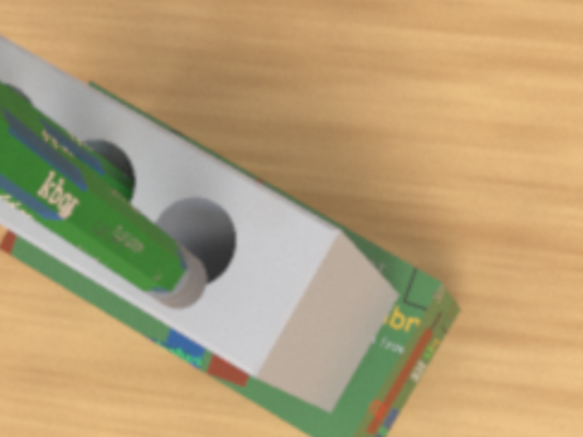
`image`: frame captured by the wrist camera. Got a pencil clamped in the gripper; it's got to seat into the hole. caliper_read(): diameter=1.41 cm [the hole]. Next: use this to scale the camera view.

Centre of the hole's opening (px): x=193, y=242
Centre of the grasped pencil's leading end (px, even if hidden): x=180, y=282
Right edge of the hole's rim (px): x=236, y=240
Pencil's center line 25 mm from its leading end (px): x=121, y=238
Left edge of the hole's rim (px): x=149, y=244
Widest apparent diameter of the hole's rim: 91 px
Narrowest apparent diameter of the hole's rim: 85 px
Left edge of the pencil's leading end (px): x=159, y=282
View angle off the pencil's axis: 22°
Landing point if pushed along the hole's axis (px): x=200, y=293
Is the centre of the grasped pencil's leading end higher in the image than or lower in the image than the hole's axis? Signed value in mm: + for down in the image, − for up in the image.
8.0
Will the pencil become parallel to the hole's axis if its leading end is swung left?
No
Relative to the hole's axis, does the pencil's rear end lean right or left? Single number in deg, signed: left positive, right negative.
-3
